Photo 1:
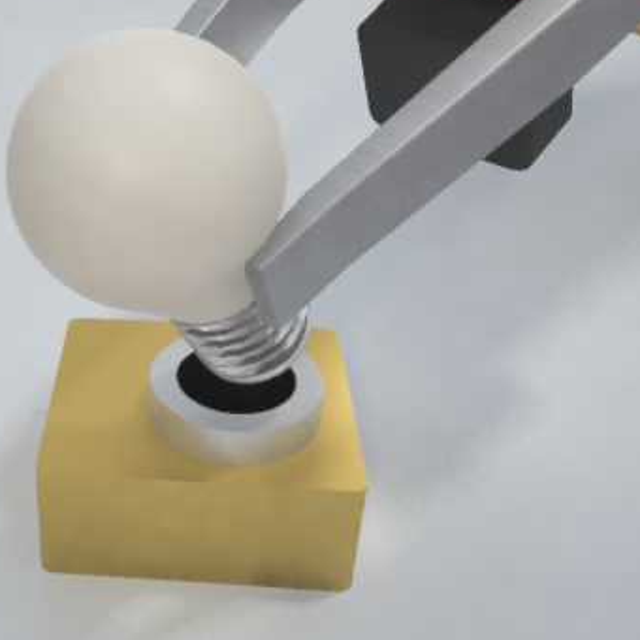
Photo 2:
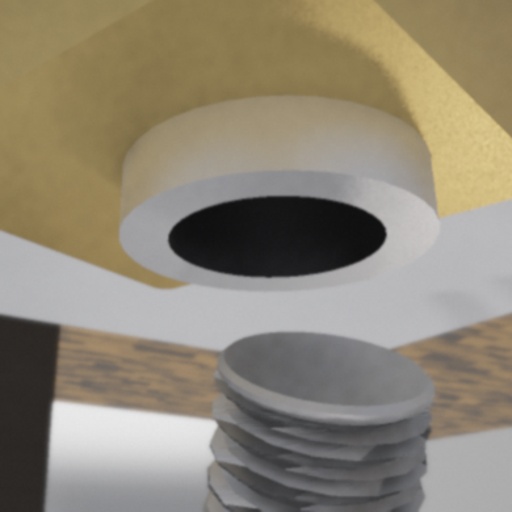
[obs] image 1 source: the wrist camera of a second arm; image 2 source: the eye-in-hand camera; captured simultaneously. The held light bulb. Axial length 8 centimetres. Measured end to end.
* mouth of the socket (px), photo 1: (236, 377)
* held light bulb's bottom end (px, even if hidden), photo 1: (255, 332)
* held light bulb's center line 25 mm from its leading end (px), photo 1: (212, 268)
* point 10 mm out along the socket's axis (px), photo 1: (238, 340)
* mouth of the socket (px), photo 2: (275, 241)
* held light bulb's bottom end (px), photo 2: (324, 364)
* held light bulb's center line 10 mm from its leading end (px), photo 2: (316, 444)
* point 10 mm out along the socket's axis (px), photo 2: (278, 320)
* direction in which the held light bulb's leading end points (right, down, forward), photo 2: [0.07, -0.99, -0.16]
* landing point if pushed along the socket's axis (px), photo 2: (317, 245)
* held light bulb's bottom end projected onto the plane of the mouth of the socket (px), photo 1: (251, 389)

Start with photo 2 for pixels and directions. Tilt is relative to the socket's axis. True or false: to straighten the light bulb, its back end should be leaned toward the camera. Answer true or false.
true

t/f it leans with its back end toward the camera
false

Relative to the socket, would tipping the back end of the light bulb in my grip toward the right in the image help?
Yes

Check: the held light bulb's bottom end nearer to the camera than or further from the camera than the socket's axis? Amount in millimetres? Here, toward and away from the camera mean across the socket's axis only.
2 mm further

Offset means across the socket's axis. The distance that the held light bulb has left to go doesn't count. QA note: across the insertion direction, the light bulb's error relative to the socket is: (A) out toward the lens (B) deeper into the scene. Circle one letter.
B

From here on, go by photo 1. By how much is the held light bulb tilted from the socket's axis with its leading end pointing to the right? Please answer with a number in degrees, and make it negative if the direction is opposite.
22

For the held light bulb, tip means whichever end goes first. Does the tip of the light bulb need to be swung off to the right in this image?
No.
